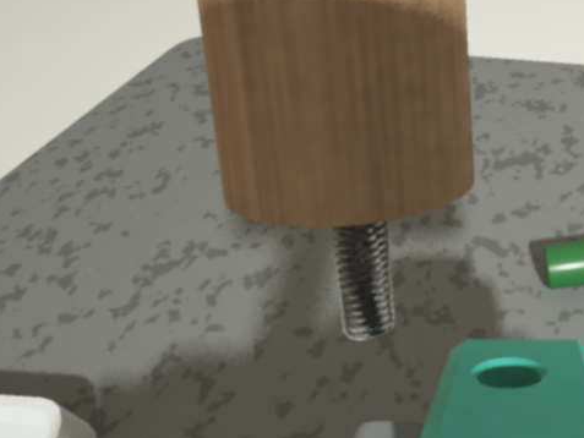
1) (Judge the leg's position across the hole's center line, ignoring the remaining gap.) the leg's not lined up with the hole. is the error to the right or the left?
to the left
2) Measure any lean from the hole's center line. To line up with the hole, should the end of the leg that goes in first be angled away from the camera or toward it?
toward
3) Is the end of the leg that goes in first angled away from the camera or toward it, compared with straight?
away
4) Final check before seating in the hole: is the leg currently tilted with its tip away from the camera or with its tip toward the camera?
It is tilted with its tip 14° away from the camera.
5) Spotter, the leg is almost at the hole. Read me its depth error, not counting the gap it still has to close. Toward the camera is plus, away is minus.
-8.7 mm
